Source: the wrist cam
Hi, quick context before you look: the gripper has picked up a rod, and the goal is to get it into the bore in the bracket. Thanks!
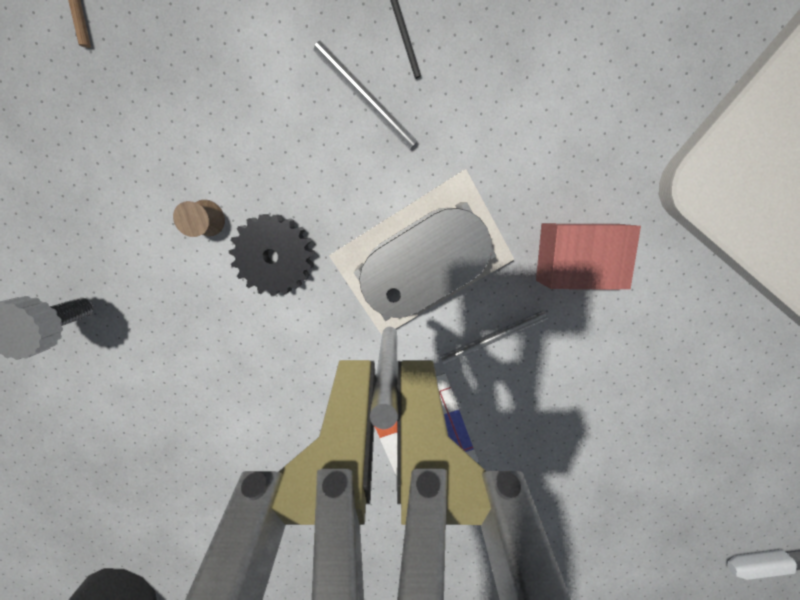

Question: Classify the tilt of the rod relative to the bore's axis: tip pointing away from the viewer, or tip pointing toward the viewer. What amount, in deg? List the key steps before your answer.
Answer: Tip at (389, 333)
50 mm back along its center line: (385, 387)
If it were straight, that would be at (384, 402)
The difference has a component of 14.3 px toward the viewer
At about 3.62 px/mm, that's 14.3 / 3.62 = 4.0 mm
Its rear end leans asin(4.0 / 50) = 5° that way, so its tip points away from the viewer
So: 5° away
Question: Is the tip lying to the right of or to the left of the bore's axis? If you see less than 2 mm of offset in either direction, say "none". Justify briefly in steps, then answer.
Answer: Tip at (389, 333), bore at (393, 295)
Gap along the axis ≈ 34.6 mm
Pushed straight in, it lands at (391, 308)
Its miss has a component of 0.8 px to the left
Scale that way ≈ 2.13 px/mm
Offset = 0.8 / 2.13 = 0.4 mm
So: none
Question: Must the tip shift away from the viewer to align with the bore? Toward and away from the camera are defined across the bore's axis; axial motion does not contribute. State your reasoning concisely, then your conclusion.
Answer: Tip at (389, 333), bore at (393, 295)
Gap along the axis ≈ 34.6 mm
Pushed straight in, it lands at (391, 308)
Its miss has a component of 13.4 px away from the viewer
Scale that way ≈ 2.05 px/mm
Offset = 13.4 / 2.05 = 6.5 mm
So: No
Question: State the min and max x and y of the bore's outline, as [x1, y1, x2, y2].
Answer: [385, 288, 401, 302]
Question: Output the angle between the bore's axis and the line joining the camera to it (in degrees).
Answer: 14
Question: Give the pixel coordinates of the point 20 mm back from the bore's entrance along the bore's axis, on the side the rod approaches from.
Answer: (392, 307)
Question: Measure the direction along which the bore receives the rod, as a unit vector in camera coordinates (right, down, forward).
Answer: [0.00, -0.25, 0.97]
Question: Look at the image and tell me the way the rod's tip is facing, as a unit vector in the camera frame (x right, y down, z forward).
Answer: [-0.01, -0.18, 0.98]
